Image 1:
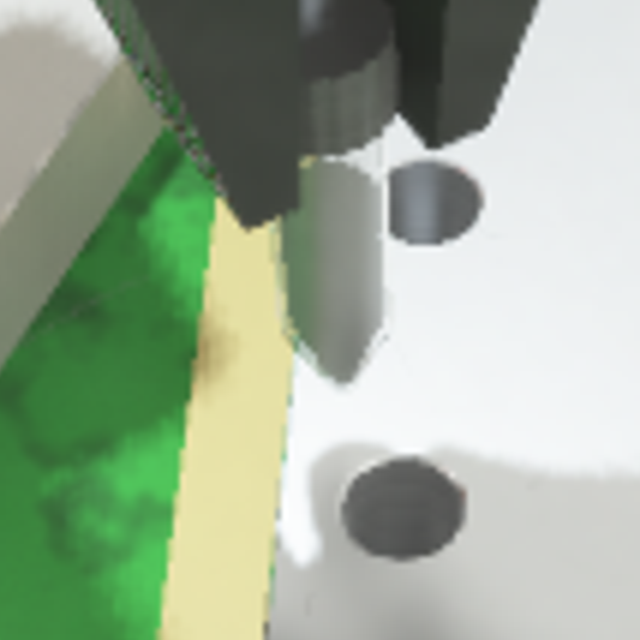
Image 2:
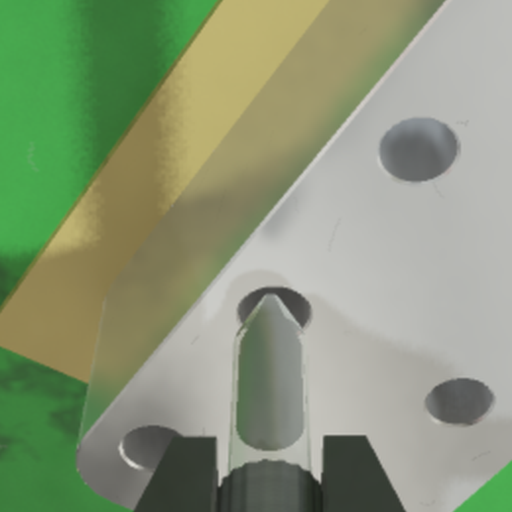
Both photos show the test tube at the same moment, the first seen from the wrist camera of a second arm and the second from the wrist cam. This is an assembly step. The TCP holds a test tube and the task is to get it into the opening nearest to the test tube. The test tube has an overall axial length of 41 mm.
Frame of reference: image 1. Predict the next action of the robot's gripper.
Swing the test tube's rear end 2° to the near side, pivoting on its tip. Move the test tube 4.9 mm right and 8.1 mm to the near side. Then push it straight in.
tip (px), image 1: (342, 383)
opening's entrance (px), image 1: (402, 506)
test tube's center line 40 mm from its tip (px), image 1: (315, 40)
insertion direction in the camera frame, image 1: [0.01, 0.61, 0.79]
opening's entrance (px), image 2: (274, 314)
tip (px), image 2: (270, 300)
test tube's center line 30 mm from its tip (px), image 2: (269, 472)
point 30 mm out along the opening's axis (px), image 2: (274, 483)
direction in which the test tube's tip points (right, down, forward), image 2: [-0.03, -0.51, 0.86]
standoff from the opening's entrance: 7.1 mm
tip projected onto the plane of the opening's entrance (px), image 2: (270, 266)
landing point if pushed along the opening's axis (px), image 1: (344, 432)
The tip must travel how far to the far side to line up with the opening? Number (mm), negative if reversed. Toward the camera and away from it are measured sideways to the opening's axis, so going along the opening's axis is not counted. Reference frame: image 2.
9.4
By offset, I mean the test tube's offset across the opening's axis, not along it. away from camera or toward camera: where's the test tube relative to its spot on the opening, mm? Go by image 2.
toward camera, 9.4 mm
